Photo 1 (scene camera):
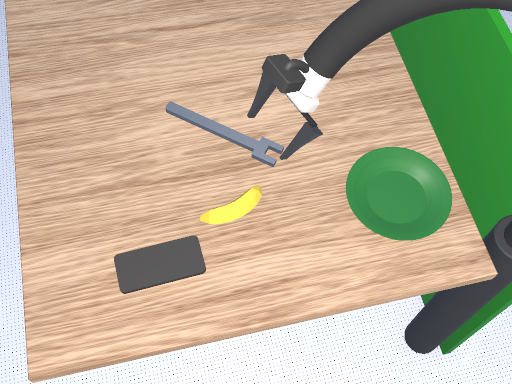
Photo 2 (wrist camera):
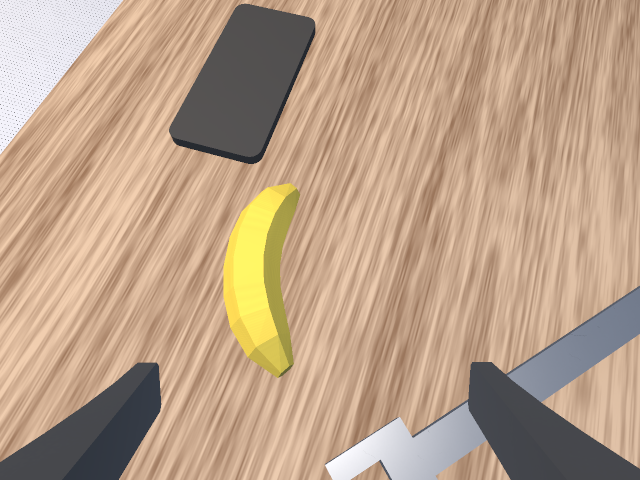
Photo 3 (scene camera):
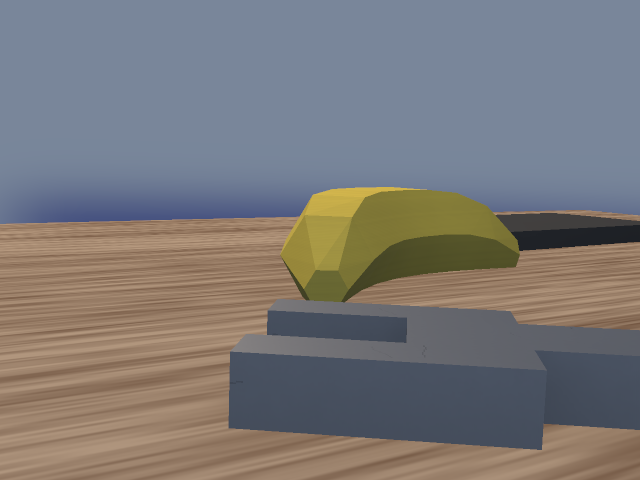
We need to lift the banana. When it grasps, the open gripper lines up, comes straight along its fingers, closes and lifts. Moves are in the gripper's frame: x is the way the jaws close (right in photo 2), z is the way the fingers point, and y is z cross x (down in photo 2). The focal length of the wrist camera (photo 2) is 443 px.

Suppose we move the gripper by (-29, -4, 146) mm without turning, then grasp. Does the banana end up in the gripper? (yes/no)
yes

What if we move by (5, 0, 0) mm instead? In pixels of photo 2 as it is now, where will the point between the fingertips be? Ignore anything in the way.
(333, 384)

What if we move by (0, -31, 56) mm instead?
(315, 246)

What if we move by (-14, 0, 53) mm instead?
(281, 321)

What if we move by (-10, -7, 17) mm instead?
(285, 340)
